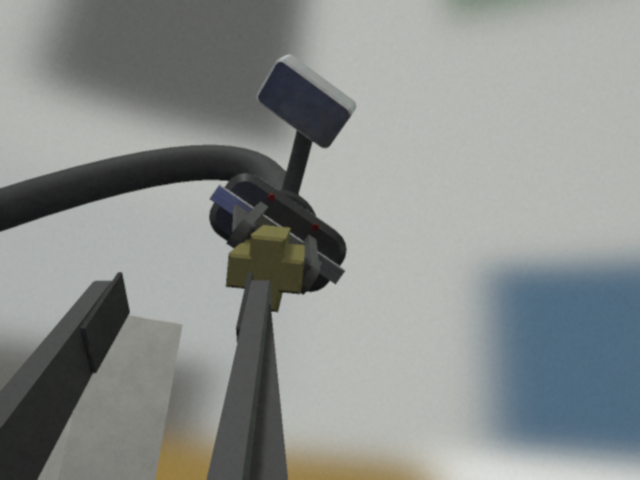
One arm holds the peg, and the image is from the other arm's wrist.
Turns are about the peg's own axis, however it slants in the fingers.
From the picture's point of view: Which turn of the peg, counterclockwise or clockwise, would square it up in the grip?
Clockwise
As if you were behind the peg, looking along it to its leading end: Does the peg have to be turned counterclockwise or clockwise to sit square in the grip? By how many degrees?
Counterclockwise, 28.7°
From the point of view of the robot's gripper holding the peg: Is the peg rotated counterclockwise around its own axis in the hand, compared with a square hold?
No
